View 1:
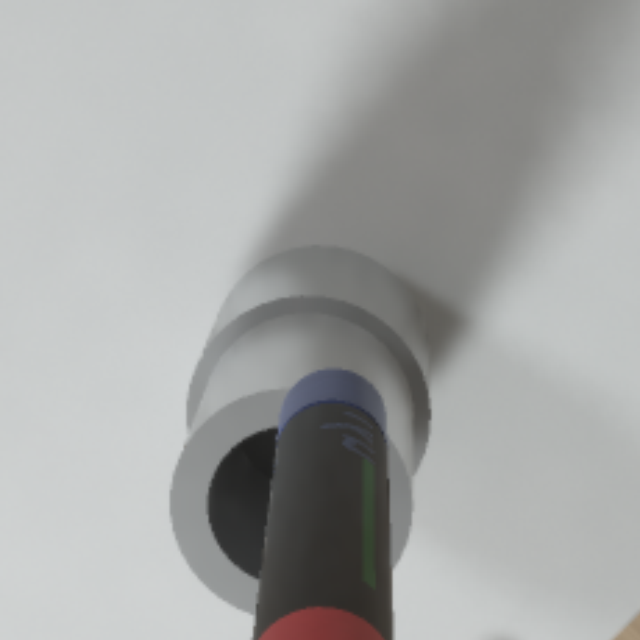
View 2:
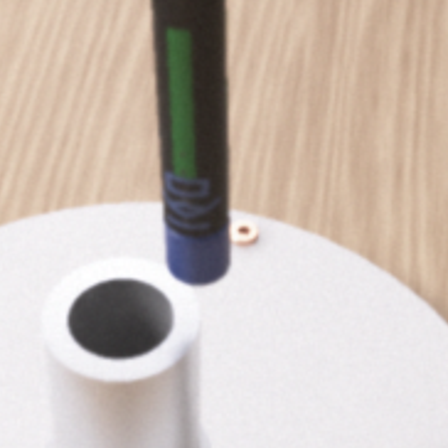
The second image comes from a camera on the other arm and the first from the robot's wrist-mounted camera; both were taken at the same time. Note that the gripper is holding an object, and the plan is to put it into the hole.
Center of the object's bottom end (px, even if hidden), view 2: (198, 265)
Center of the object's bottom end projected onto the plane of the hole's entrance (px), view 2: (198, 302)
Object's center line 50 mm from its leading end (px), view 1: (324, 615)
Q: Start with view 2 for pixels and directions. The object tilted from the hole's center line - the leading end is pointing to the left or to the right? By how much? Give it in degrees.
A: Right, 1°
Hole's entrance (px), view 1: (290, 507)
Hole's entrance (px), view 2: (120, 317)
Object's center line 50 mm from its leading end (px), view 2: (189, 25)
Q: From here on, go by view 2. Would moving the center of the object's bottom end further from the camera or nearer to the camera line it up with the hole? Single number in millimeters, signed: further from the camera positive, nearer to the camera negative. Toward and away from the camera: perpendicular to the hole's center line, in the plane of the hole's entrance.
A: -2.7
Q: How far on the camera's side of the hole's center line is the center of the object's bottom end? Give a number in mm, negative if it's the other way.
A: -2.7
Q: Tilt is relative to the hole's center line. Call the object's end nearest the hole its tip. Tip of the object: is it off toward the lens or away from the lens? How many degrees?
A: Away from the lens, 3°
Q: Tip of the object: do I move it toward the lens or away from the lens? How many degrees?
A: Toward the lens, 3°
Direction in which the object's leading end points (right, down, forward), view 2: [0.03, 0.75, 0.66]
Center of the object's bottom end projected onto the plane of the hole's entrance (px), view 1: (336, 395)
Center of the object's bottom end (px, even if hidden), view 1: (333, 417)
